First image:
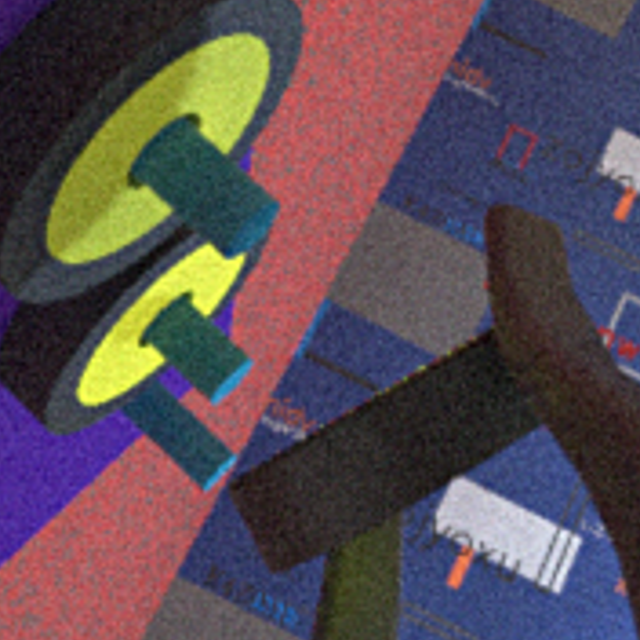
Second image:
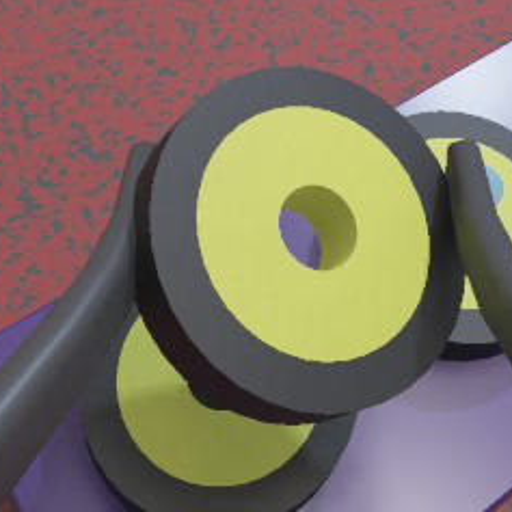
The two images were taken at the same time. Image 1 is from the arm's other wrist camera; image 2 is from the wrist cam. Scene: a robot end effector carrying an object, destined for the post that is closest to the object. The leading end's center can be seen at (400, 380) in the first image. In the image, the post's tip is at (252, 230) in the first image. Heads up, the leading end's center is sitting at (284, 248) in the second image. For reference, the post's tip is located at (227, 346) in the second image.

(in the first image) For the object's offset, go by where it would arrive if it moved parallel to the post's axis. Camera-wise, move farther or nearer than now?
Nearer
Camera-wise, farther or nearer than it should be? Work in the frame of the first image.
Farther
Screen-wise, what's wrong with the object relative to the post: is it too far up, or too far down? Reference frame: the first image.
It's too far down on the screen.
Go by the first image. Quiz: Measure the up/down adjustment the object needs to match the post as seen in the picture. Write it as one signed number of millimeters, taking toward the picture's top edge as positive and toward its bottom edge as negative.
+1.4 mm
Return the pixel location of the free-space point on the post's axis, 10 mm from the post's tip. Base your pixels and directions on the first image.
(311, 284)
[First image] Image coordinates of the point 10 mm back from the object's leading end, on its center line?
(439, 450)
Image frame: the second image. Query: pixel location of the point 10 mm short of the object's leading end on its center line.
(313, 230)
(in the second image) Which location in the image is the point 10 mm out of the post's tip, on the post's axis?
(231, 326)
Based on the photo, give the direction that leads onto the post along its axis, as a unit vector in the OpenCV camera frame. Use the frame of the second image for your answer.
[-0.14, 0.59, 0.80]
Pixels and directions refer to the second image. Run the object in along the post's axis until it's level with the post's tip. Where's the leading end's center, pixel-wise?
(268, 306)
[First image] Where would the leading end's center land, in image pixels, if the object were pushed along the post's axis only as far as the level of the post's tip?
(259, 252)
